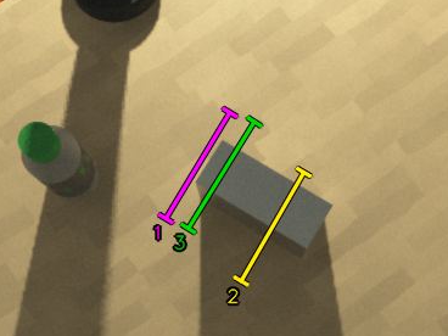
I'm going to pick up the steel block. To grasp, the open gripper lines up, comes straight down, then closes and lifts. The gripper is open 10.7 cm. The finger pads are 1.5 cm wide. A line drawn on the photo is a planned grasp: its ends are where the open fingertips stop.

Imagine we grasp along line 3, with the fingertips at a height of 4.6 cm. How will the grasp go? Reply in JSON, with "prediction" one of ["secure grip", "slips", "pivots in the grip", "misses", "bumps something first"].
{"prediction": "pivots in the grip"}
